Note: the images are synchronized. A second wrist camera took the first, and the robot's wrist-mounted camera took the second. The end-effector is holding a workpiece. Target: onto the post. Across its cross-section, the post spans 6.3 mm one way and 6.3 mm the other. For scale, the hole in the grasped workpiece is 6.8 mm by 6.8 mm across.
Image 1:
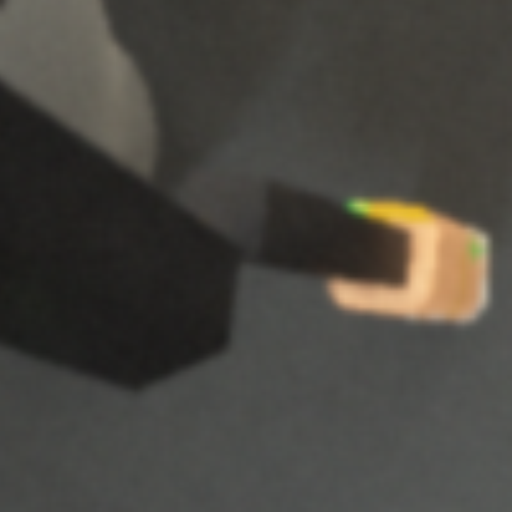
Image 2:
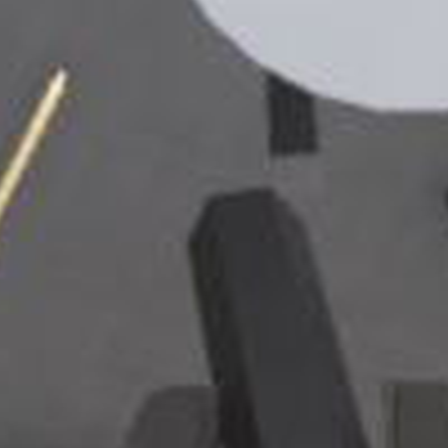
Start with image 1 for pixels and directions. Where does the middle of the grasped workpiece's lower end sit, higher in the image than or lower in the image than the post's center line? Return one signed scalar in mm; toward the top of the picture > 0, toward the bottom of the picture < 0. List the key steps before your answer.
Leading end at (152, 292), post at (224, 213)
Gap along the axis ≈ 11.1 mm
Pushed straight on, it lands at (204, 298)
Its miss has a component of 87.0 px toward the bottom of the picture
Scale that way ≈ 13.18 px/mm
Offset = 87.0 / 13.18 = 6.6 mm
Answer: -6.6
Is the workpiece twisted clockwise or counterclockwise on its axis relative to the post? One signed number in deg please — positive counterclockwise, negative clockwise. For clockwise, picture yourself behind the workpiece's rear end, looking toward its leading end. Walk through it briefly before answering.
Across its leading end, its midline runs from (137, 386) to (166, 198)
Matched to the post, that would run from (137, 386) to (166, 198)
So it's rolled about 0°
Answer: 0
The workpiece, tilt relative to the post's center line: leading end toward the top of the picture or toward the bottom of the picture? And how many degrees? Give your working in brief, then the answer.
Leading end at (152, 292)
20 mm back along its center line: (34, 231)
If it were straight, that would be at (29, 276)
The difference has a component of 44.8 px toward the top of the picture
At about 17.1 px/mm, that's 44.8 / 17.1 = 2.6 mm
Its rear end leans asin(2.6 / 20) = 7° that way, so its leading end points toward the bottom of the picture
Answer: Down, 7 degrees
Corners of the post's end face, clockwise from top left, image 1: (189, 169), (268, 175), (260, 258), (180, 251)
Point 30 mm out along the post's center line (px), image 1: (62, 168)
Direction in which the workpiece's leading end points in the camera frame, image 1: [0.25, 0.29, 0.92]
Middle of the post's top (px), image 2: (296, 175)
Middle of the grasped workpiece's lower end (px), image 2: (245, 230)
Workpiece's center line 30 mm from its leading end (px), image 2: (287, 410)
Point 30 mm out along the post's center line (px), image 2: (307, 341)
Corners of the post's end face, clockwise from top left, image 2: (269, 157), (319, 153), (322, 193), (273, 197)
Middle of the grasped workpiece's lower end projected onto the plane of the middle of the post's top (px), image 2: (243, 174)
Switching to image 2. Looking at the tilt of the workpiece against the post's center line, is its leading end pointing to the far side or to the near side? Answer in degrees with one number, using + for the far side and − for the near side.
1
